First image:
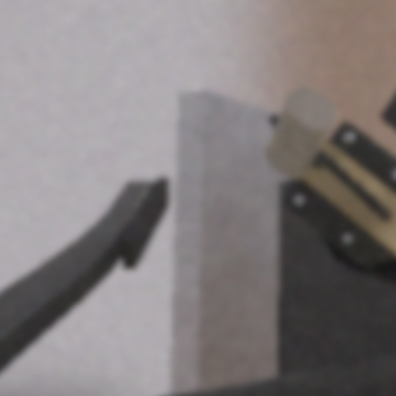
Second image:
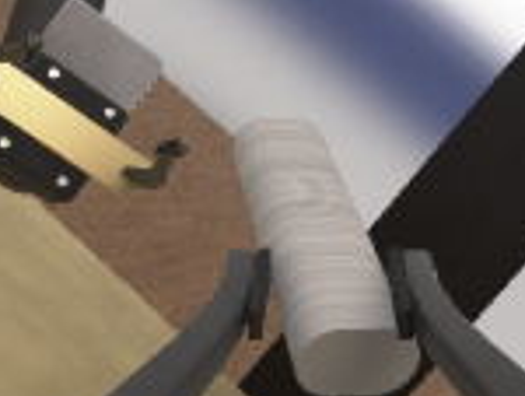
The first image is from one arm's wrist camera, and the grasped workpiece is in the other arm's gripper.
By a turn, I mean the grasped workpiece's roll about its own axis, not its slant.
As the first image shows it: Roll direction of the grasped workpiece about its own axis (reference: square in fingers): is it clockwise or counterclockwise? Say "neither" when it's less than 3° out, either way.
Counterclockwise
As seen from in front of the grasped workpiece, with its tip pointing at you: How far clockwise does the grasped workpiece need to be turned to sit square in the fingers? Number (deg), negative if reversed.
9
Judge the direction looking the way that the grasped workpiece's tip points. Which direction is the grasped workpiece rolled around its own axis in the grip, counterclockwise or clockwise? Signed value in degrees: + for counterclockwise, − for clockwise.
-9
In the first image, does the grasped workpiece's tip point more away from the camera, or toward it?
Toward
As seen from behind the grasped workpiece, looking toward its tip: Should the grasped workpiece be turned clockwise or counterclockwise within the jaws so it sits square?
Counterclockwise
